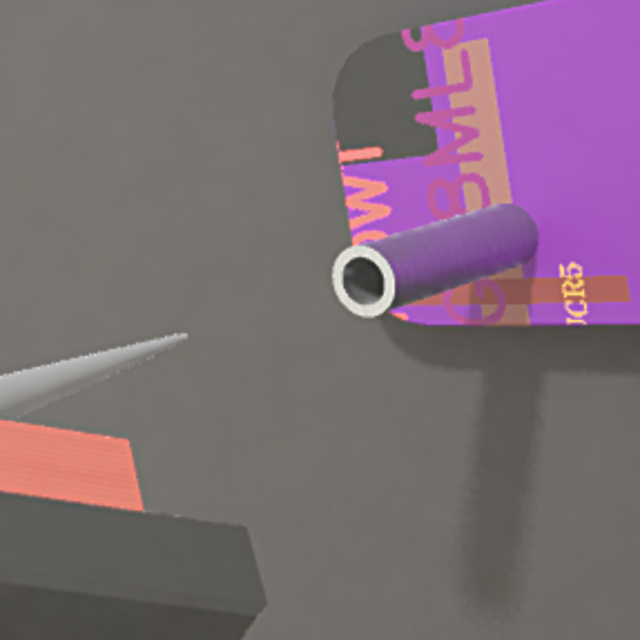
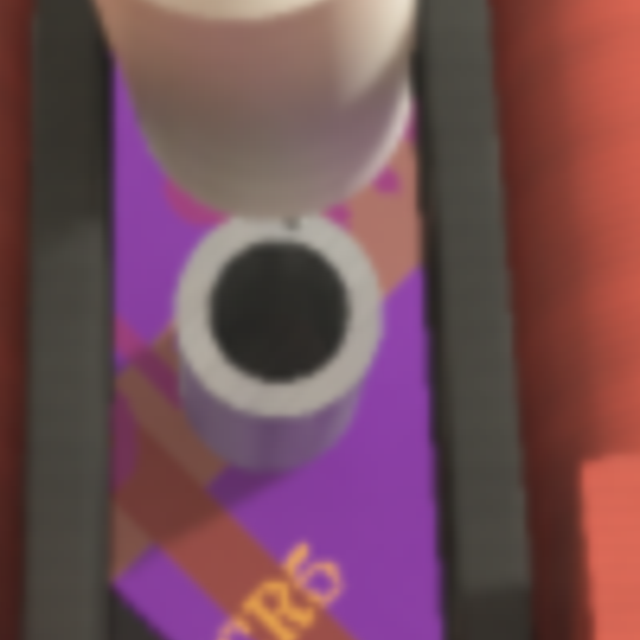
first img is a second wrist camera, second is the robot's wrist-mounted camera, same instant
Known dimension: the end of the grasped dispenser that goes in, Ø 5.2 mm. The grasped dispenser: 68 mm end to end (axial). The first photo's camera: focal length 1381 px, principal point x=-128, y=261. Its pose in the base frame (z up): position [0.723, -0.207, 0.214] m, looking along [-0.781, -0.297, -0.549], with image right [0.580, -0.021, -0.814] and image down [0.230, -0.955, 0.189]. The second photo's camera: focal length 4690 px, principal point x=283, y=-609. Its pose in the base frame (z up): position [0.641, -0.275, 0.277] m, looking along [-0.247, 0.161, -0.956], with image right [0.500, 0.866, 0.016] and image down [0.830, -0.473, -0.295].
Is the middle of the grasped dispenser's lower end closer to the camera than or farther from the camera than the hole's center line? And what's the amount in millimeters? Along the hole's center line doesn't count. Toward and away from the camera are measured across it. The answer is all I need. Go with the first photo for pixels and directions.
0.0 mm

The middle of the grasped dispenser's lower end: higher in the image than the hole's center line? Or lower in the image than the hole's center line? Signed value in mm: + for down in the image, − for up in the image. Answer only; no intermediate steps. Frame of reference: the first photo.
-0.1

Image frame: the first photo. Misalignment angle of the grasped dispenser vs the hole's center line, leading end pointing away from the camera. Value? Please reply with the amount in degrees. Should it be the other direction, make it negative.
-2

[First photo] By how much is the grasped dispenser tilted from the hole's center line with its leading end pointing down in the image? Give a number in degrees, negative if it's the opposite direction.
-1
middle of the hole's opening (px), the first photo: x=363, y=281
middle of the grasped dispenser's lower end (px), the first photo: x=184, y=337
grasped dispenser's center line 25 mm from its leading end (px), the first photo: x=12, y=395
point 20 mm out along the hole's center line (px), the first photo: x=257, y=314
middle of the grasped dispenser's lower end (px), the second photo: x=292, y=215
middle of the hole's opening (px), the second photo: x=279, y=311
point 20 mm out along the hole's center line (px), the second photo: x=286, y=257
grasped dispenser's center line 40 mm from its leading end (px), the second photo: x=264, y=31
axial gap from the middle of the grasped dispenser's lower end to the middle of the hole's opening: 32.4 mm
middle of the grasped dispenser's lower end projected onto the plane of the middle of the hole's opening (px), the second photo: x=279, y=309
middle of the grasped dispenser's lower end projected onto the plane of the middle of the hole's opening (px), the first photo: x=362, y=280
